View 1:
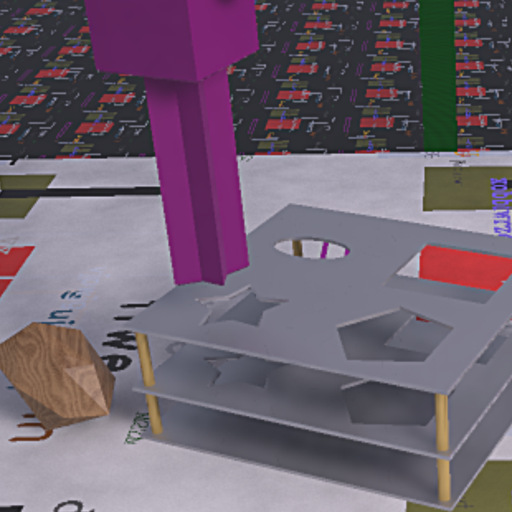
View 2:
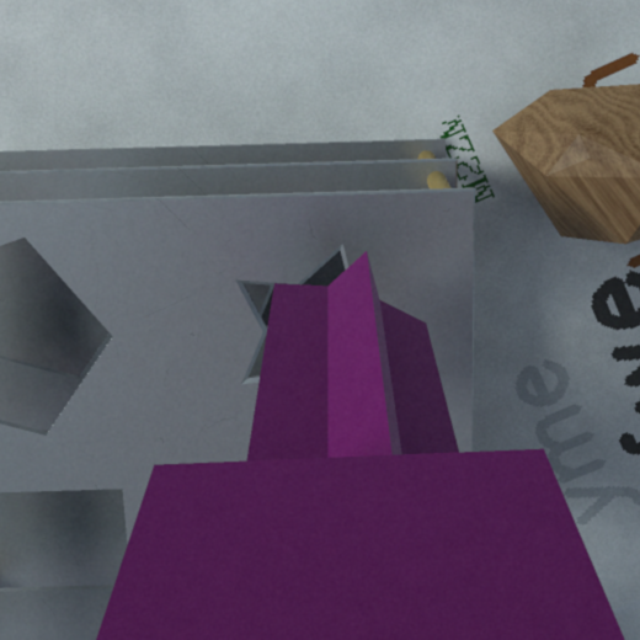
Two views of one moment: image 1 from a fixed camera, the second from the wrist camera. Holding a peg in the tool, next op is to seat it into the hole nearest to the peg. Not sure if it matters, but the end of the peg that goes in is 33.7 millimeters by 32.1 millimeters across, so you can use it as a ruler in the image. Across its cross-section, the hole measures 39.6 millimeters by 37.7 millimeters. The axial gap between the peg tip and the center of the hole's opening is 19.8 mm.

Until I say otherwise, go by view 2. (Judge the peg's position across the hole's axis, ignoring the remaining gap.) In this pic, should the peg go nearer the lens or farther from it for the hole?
Farther

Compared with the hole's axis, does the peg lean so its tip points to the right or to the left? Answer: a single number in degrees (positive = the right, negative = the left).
0.2

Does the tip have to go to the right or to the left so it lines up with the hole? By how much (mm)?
6.4 mm left
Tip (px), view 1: (208, 272)
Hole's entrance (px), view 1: (238, 306)
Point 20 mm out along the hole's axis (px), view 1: (233, 265)
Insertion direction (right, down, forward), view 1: [0.01, 0.86, 0.50]
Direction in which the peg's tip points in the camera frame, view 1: [0.01, 0.86, 0.51]
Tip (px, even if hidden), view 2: (343, 324)
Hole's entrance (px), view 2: (315, 330)
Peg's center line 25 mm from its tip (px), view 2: (345, 375)
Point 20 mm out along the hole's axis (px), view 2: (314, 367)
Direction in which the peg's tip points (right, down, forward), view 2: [-0.01, -0.23, 0.97]
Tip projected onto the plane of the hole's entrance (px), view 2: (342, 291)
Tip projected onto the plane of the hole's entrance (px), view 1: (213, 313)

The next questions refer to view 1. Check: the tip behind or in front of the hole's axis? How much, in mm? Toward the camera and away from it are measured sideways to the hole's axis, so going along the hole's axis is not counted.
4.2 mm in front

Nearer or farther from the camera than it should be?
nearer
